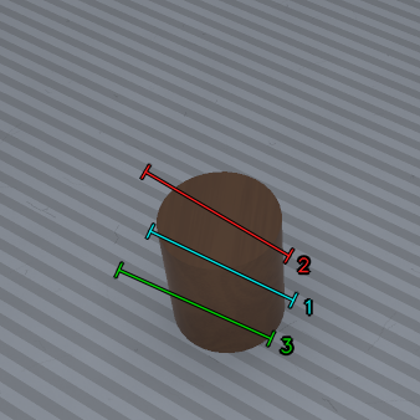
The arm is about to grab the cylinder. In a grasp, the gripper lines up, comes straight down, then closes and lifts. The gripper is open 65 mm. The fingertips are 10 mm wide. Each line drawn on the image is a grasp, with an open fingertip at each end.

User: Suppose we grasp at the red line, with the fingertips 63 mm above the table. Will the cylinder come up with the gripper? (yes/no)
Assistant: no
